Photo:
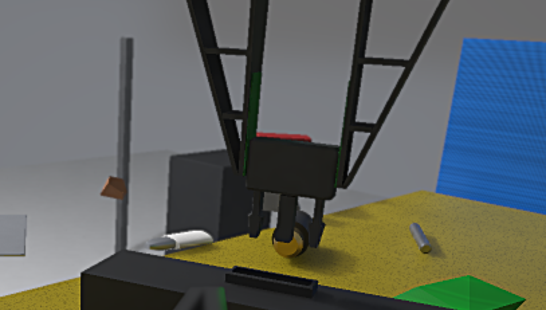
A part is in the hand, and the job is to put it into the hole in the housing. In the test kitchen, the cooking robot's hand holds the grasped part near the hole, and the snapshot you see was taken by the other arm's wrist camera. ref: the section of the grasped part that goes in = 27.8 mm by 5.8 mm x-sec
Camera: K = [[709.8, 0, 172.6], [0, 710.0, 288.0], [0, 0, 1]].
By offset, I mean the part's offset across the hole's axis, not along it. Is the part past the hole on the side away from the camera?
Yes
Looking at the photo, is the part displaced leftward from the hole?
No
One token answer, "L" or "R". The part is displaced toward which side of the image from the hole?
R
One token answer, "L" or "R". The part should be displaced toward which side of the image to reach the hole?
L
